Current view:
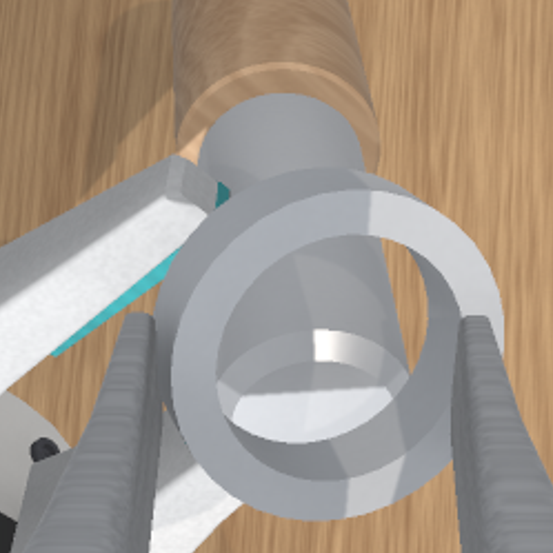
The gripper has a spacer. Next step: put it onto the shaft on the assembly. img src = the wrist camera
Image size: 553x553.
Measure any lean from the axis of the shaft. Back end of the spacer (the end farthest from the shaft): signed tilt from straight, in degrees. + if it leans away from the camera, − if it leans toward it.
-16°
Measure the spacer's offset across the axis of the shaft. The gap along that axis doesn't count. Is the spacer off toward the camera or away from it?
toward
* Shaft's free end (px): (314, 424)
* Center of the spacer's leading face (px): (312, 328)
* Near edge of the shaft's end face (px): (305, 361)
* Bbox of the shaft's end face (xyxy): [231, 360, 396, 484]
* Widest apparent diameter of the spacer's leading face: 332 px
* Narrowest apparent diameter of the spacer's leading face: 295 px
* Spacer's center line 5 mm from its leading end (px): (332, 348)
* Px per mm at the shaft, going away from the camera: 7.8
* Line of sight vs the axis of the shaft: 42 deg
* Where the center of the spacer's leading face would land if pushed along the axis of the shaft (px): (307, 291)
